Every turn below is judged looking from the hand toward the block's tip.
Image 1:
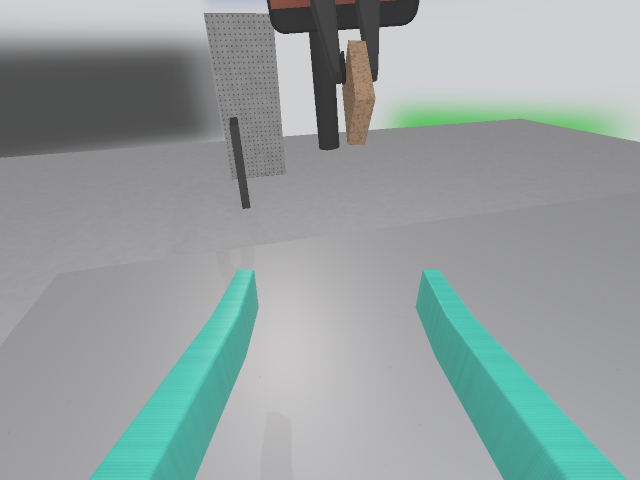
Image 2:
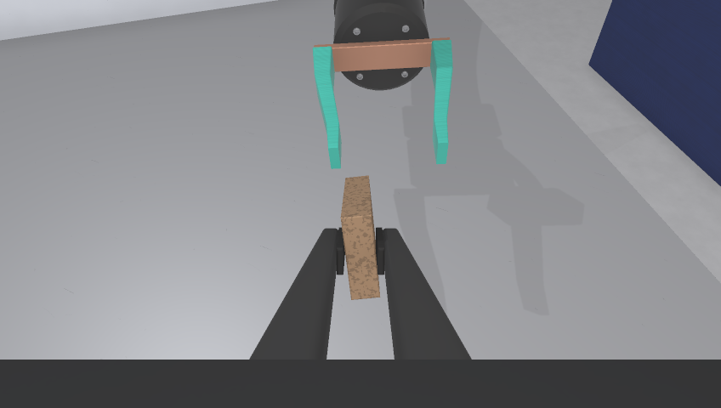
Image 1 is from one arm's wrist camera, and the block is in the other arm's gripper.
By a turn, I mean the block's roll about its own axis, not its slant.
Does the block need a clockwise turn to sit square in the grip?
Yes

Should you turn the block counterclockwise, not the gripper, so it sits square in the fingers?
No
